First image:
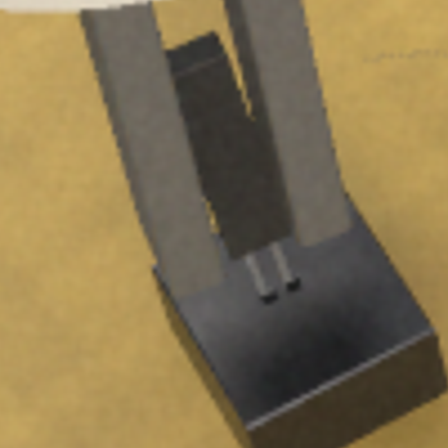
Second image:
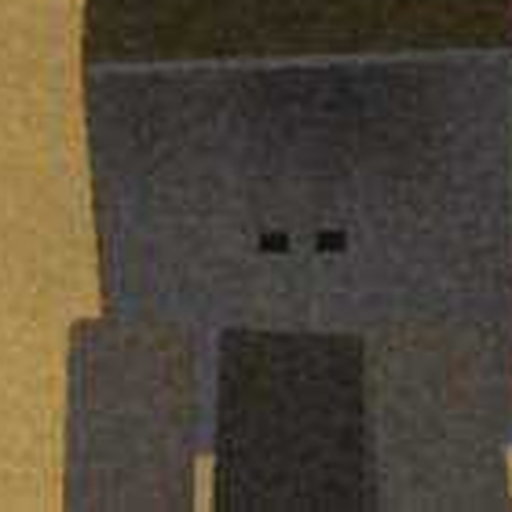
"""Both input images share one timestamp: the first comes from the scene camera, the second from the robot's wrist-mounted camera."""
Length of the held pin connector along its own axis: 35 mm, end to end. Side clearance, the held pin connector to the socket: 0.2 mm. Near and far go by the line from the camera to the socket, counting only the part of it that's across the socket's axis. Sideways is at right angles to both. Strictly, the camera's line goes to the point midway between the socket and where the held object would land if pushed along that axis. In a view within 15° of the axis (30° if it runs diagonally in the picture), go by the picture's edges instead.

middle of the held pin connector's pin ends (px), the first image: (274, 285)
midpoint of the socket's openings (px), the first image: (281, 290)
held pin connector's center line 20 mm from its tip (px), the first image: (227, 158)
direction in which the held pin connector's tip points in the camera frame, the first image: [0.09, 0.69, 0.71]
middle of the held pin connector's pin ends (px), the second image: (292, 262)
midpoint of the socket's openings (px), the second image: (302, 244)
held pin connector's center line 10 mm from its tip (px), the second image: (289, 393)
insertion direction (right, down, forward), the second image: [0.04, -0.42, 0.90]
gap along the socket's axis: 1.4 mm
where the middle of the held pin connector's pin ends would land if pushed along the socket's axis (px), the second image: (292, 244)
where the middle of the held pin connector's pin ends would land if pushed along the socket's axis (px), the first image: (277, 293)
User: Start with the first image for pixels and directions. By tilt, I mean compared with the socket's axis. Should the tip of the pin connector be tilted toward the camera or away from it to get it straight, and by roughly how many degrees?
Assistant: Away from the camera, 3°
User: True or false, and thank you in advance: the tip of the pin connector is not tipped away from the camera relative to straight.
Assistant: True
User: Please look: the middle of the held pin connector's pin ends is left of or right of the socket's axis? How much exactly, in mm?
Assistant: 0.5 mm left
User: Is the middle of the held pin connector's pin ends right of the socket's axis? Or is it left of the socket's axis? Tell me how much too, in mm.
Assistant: 0.5 mm left
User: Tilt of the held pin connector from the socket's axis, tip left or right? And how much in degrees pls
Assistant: 2° right
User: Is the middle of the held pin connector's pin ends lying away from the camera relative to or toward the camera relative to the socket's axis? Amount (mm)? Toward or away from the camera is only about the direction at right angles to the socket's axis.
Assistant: 0.1 mm toward
